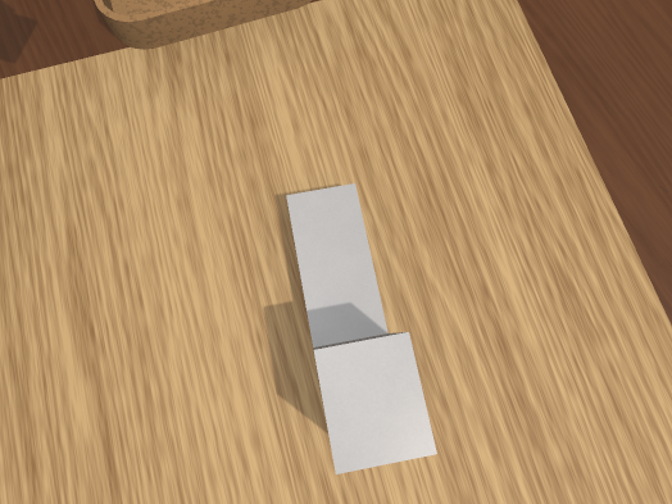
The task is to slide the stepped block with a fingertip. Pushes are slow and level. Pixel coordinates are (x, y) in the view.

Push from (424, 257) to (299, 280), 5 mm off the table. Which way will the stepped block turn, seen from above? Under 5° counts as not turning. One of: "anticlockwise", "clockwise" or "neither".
anticlockwise
